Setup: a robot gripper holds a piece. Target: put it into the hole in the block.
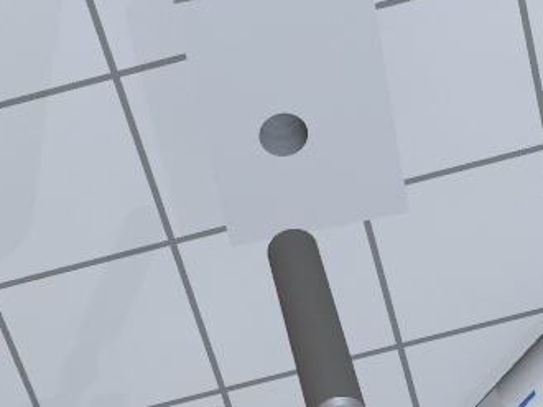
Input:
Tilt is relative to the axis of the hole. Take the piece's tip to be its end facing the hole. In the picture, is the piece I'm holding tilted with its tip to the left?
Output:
Yes
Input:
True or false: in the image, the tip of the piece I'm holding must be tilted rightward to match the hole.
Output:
True
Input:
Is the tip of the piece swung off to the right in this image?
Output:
No.
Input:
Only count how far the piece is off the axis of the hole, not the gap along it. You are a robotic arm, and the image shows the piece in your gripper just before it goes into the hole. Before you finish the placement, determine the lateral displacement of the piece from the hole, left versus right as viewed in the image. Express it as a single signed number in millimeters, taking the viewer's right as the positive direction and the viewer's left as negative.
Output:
-1 mm
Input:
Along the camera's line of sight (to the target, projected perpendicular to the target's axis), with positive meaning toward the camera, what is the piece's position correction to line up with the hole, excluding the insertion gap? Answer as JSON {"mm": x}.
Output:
{"mm": -6}
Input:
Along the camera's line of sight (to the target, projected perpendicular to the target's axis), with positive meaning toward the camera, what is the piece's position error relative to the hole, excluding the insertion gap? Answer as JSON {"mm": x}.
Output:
{"mm": 6}
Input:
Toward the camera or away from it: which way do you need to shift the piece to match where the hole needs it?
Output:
Away
